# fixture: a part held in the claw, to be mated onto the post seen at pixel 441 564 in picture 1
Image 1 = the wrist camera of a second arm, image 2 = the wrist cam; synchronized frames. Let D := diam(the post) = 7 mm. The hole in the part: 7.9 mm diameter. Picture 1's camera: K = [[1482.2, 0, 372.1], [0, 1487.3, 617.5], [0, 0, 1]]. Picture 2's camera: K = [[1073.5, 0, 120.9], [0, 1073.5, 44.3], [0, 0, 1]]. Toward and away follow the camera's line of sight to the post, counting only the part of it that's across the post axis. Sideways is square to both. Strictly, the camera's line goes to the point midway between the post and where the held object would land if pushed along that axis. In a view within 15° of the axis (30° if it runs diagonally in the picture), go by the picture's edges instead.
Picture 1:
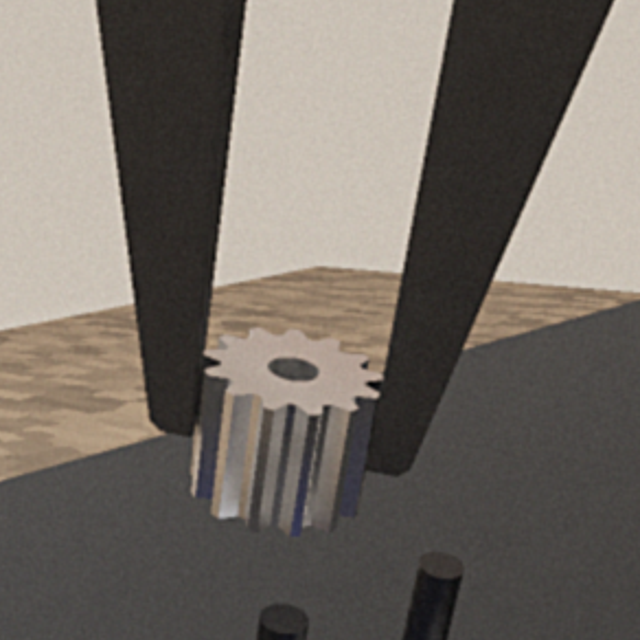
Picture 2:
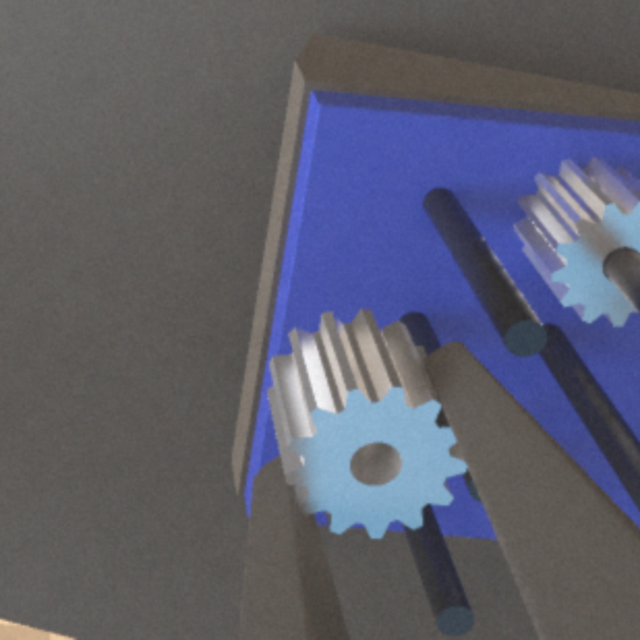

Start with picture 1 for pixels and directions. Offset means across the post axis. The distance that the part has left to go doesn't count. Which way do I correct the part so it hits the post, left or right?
right

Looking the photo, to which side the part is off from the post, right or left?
Left

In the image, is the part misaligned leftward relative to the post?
Yes

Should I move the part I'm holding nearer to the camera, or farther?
I should move it nearer.

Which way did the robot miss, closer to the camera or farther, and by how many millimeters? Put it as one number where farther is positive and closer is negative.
+12.5 mm
